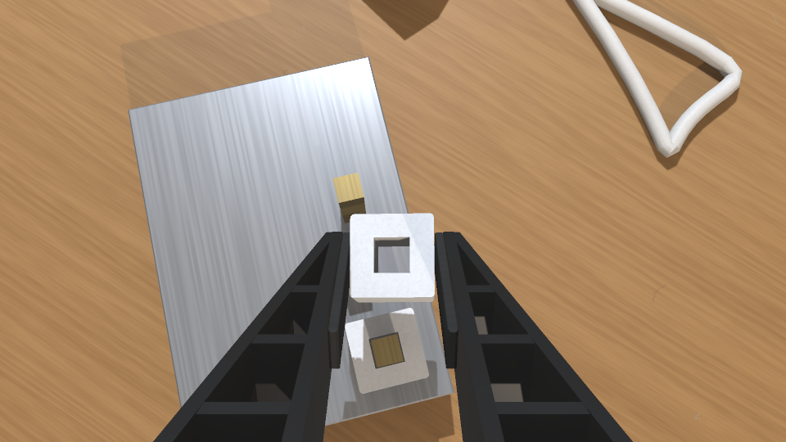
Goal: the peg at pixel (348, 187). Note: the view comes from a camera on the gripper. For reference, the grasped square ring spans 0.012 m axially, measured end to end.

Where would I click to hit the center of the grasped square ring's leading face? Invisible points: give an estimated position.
(394, 263)
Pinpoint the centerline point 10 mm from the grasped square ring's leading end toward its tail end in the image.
(392, 256)
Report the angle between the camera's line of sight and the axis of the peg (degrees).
14 deg
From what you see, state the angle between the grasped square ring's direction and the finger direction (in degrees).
37 deg
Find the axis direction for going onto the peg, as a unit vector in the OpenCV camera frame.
[-0.01, 0.19, 0.98]
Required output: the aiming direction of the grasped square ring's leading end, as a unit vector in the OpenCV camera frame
[0.06, 0.21, 0.98]
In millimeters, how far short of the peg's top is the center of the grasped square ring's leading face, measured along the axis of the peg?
Unclear when looking along the axis: probably 2 to 20 mm. A side view would settle it.
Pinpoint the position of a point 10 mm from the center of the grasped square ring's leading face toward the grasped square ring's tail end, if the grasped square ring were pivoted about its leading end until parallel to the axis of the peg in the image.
(395, 257)
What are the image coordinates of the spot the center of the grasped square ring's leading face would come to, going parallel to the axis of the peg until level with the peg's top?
(394, 265)
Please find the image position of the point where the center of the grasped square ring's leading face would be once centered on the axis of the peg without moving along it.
(347, 182)
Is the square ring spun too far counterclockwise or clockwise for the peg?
Clockwise
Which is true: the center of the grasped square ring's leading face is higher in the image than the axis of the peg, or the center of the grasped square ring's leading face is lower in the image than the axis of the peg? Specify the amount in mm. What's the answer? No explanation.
lower, 20.3 mm
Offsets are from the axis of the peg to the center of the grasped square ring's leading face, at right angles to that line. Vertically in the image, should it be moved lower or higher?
Higher
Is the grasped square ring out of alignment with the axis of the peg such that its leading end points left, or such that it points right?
right
